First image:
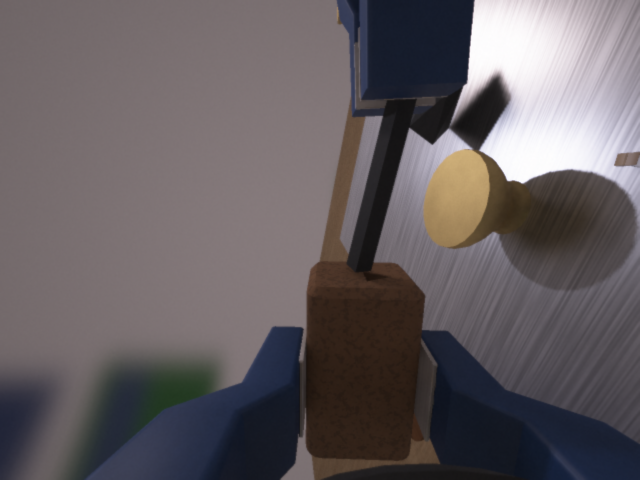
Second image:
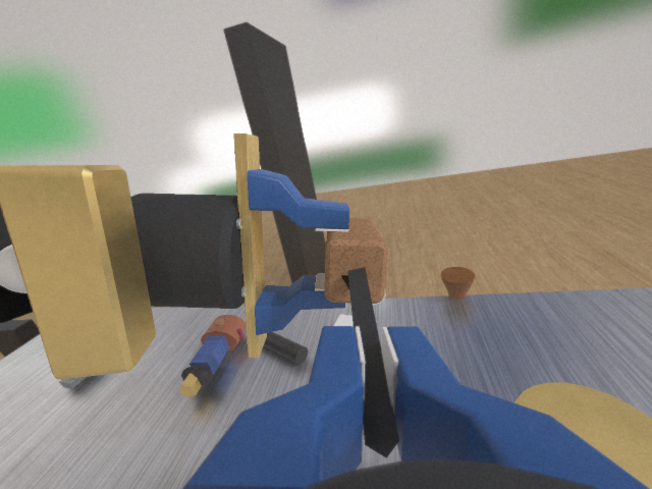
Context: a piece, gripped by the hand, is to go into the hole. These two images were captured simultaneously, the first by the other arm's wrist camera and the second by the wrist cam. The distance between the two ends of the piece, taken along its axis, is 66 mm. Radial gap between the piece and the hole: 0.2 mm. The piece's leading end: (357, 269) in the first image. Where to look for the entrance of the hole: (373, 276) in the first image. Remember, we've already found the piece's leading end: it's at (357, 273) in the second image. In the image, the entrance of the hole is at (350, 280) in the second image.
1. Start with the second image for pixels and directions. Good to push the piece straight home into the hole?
Not yet. Tilt the piece's rear end 12° nearer to the camera, pivoting on its tip. Turn it 15° clockwise, as seen from its rear end. Move the piece 3.5 mm to the left and 3.4 mm further from the camera. Then slide it straight in.
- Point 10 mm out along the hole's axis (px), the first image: (375, 239)
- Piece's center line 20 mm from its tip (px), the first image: (375, 197)
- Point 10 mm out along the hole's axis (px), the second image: (351, 291)
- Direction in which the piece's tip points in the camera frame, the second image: [0.01, -0.47, 0.88]
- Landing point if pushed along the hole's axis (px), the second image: (357, 272)
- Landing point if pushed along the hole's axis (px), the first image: (357, 272)
